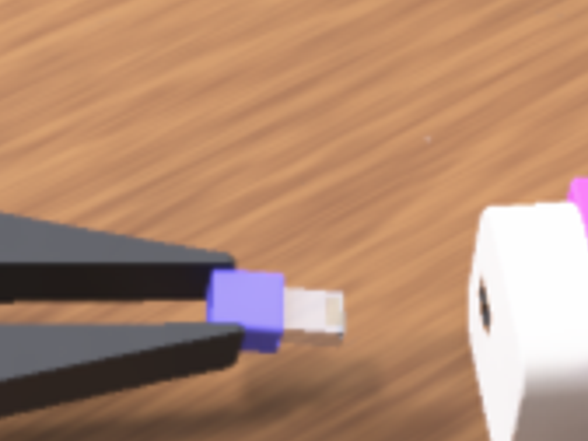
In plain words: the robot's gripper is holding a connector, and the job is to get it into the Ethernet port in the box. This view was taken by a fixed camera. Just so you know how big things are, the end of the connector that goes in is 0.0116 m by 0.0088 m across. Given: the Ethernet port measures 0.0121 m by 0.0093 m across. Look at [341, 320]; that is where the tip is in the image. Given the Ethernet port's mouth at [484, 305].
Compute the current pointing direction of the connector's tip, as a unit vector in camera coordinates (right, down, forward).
[0.98, 0.08, 0.20]
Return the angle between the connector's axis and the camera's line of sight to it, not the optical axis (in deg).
80°
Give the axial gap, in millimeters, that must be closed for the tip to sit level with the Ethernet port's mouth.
36 mm
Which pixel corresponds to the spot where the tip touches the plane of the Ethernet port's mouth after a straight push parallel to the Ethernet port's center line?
[485, 308]
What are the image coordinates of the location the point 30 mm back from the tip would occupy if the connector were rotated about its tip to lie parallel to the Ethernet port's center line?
[218, 330]
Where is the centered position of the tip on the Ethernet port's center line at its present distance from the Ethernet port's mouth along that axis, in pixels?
[340, 316]
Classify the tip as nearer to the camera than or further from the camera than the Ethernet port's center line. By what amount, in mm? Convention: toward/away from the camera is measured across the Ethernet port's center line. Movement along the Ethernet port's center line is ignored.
Hard to tell from this view: somewhere between 12 mm nearer and 7 mm further. I'd look again from closer, or from another side.
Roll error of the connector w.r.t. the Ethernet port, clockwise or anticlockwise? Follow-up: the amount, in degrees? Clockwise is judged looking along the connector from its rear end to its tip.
Can't tell exactly from this view: somewhere between 32° clockwise and 3° anticlockwise. A closer look or another angle would help.
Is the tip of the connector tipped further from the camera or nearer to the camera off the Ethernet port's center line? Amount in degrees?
further, 3°
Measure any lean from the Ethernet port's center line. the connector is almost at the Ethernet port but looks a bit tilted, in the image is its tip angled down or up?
its tip is angled down.
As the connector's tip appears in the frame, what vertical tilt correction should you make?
Tip tilted up
